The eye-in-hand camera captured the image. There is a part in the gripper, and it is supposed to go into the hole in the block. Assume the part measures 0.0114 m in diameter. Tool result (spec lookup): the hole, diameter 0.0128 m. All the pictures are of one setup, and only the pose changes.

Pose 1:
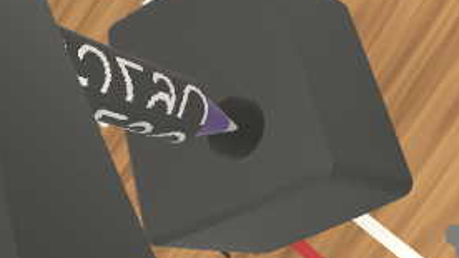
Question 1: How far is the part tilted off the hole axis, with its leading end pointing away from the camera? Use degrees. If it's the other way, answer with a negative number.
0

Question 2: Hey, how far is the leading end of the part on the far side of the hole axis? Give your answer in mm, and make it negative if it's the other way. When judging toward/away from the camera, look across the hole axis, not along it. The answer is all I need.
0.0
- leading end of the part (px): [234, 127]
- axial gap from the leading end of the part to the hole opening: 0.1 mm

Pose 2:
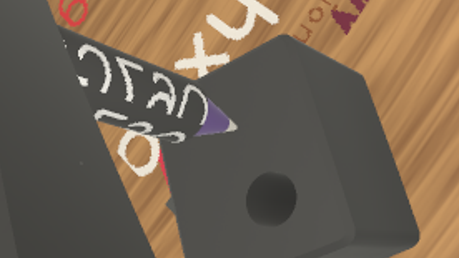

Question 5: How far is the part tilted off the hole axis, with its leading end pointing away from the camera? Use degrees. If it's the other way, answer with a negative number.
0

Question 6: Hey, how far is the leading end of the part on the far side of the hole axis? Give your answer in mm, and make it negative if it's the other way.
-4.8
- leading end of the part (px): [234, 127]
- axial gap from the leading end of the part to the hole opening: 28.5 mm

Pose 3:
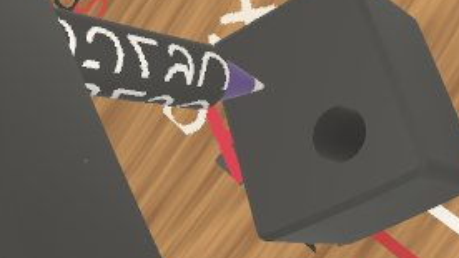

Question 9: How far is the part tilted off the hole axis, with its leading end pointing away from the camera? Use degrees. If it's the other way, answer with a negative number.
-1

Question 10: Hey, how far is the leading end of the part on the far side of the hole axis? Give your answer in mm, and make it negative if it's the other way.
3.5
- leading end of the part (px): [261, 86]
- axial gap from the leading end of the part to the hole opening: 30.0 mm

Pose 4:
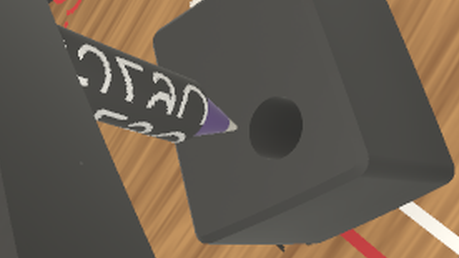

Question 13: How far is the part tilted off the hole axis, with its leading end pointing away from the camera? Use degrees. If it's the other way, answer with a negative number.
5

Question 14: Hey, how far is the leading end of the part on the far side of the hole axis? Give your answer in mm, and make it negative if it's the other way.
2.4
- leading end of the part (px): [234, 127]
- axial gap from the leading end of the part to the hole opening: 9.5 mm

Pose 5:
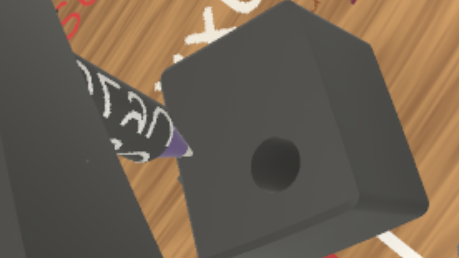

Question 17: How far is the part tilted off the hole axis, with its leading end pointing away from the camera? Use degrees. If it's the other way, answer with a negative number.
9

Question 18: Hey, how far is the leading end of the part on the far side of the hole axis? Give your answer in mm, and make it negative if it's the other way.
1.7
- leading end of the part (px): [190, 153]
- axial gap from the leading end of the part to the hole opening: 28.0 mm
